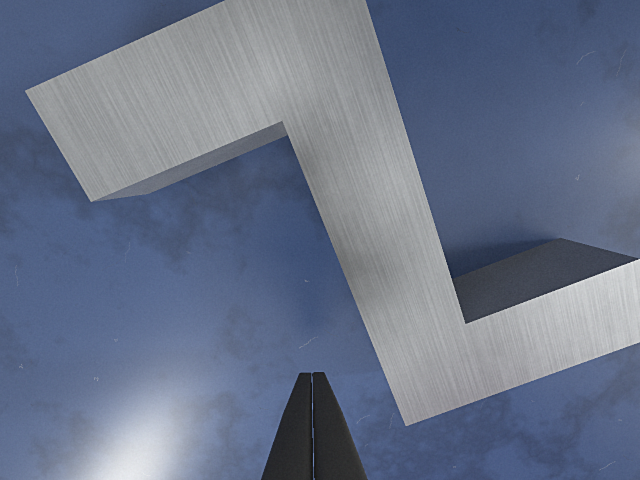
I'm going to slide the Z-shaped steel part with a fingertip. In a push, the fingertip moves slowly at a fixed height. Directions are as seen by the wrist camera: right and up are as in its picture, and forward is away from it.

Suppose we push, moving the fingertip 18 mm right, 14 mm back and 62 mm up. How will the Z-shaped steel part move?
It slides along with almost no turn.

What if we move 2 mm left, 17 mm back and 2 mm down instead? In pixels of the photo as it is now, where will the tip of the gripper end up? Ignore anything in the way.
[302, 423]

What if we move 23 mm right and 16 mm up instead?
[381, 337]

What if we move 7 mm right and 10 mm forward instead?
[330, 370]

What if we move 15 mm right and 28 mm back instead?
[371, 446]

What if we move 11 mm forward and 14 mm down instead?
[312, 407]
